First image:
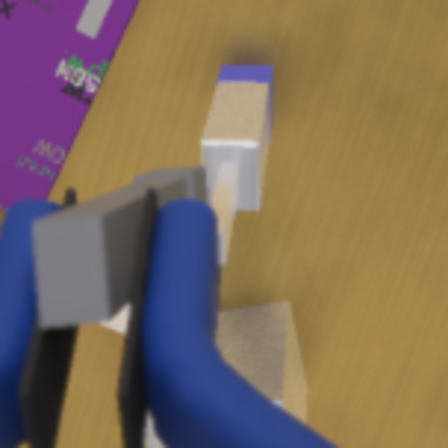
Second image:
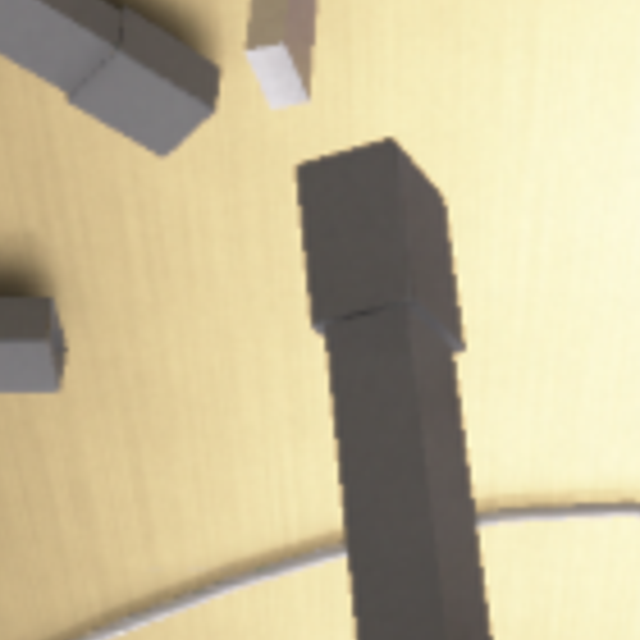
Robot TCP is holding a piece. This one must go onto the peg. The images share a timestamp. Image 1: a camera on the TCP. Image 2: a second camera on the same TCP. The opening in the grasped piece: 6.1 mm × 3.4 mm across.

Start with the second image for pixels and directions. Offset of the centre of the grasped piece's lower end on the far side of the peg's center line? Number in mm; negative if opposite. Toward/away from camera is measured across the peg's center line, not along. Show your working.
The second image: leading end at (371, 180), peg at (277, 77)
The first image: leading end at (181, 204), peg at (215, 247)
Let g be the gap along the axis, d the offset away from the second image's camera, and s the offset to the right in the second image
s ≈ 7.3 mm
In the second image it looks 6.7 mm out along the axis: 0.65 g + 0.76 d - 0.03 s = 6.7
In the first image it looks -5.0 mm out along the axis: 0.45 g - 0.88 d - 0.15 s = -5.0
Solving: g = 3.4 mm, d = 6.2 mm
=> +6.2
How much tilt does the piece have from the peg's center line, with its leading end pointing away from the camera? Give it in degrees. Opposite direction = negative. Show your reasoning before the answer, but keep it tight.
If it were straight, the piece would be seen about 43° from end-on
It's seen about 60° from end-on
Its tail end leans 60 - 43 = 17° further from the camera, so its leading end points nearer to the camera
=> -17
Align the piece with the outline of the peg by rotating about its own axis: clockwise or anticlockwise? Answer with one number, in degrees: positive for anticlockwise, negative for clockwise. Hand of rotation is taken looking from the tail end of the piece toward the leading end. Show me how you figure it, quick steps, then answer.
Across its leading end, its midline runs from (322, 194) to (421, 166)
Matched to the peg, that would run from (320, 191) to (423, 169)
So it's rolled about 7° anticlockwise
=> -7
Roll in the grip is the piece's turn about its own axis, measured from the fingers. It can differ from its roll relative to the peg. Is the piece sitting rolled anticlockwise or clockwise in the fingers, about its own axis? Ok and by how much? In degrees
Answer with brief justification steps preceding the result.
Across its leading end, its midline runs from (322, 194) to (421, 166)
Square in the fingers, that would run from (320, 191) to (423, 168)
So it's rolled about 5° anticlockwise
=> 5° anticlockwise
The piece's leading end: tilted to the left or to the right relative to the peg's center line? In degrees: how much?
9° left
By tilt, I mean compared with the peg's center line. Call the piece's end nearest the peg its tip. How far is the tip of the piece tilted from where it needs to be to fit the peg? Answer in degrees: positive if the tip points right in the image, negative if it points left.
-9°
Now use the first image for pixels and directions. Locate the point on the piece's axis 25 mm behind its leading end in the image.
(149, 223)
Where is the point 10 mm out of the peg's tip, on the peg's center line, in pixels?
(208, 278)
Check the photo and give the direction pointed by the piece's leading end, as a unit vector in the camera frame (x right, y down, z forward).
[0.07, 0.04, 1.00]
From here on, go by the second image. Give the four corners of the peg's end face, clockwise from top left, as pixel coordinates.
(244, 51), (284, 43), (309, 102), (271, 109)
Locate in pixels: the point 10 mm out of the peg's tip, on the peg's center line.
(269, 170)
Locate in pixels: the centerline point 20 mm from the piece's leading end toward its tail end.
(400, 423)
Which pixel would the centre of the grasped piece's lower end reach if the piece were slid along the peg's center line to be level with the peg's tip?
(373, 148)
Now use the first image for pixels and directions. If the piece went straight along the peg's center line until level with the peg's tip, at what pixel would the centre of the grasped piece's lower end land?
(184, 194)
